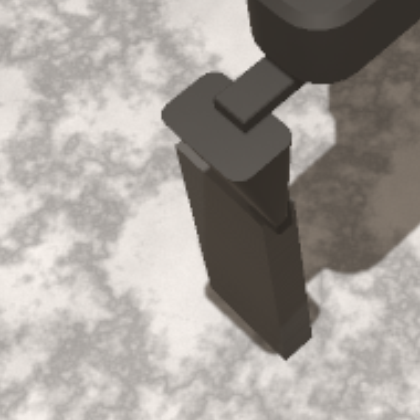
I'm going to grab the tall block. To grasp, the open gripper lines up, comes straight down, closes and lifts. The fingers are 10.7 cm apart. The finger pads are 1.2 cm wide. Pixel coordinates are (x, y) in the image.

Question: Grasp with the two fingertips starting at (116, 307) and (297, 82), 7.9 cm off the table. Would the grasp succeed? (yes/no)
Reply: yes
